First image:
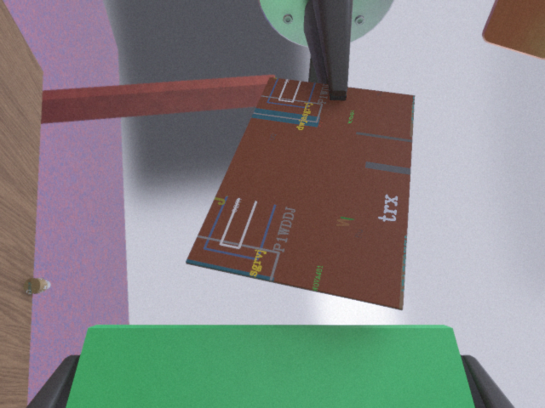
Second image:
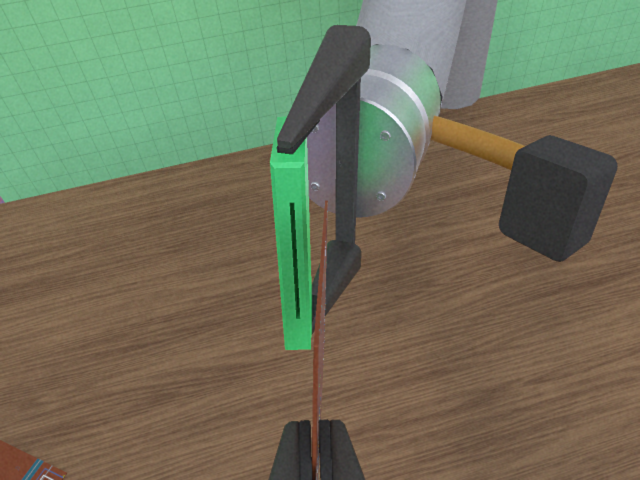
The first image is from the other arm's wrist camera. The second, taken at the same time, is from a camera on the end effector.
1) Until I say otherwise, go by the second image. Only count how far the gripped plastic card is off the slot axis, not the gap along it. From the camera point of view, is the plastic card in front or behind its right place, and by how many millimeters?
In front, 2.4 mm
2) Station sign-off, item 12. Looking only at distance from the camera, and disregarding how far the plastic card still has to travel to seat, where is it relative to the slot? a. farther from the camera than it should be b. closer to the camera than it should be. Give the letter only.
b
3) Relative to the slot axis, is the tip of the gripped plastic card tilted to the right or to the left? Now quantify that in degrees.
3° right
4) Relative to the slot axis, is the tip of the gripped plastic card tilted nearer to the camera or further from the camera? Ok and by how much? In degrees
14° further
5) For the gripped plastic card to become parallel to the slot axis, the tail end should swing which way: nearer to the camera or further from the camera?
further
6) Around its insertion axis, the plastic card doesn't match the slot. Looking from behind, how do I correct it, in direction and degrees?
Counter-clockwise by 2°
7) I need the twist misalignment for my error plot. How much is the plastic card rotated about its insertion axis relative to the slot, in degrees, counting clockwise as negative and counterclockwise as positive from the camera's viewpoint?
-2°
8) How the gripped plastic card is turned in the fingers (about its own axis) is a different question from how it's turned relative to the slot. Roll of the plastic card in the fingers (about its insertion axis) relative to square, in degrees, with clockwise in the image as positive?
2°
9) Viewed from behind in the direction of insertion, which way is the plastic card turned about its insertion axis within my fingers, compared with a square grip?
Clockwise
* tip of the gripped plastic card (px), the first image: (288, 285)
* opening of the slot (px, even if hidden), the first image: (280, 329)
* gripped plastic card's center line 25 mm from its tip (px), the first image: (308, 208)
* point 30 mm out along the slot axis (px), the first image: (278, 231)
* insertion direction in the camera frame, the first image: [0.00, 0.79, -0.62]
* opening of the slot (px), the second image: (295, 266)
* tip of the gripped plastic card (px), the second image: (324, 273)
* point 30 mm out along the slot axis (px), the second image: (292, 325)
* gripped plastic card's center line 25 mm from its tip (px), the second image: (322, 308)
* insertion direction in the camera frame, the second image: [0.00, -0.58, 0.81]
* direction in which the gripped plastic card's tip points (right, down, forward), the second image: [0.04, -0.36, 0.93]
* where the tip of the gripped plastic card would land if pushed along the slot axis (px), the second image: (324, 261)
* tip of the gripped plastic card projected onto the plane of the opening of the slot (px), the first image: (289, 312)
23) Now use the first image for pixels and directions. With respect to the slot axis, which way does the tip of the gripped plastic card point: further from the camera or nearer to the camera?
nearer
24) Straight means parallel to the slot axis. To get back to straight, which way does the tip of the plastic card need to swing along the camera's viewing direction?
Away from the camera
